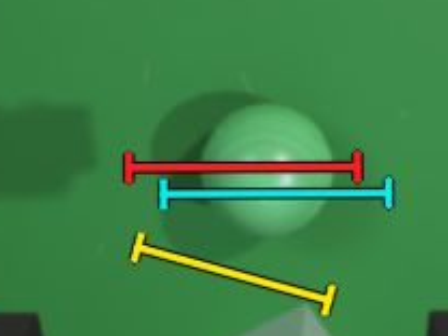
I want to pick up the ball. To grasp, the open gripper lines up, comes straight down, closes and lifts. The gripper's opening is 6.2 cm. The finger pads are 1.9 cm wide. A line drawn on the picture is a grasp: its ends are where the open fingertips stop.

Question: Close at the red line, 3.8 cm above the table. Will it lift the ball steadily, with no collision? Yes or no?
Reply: No
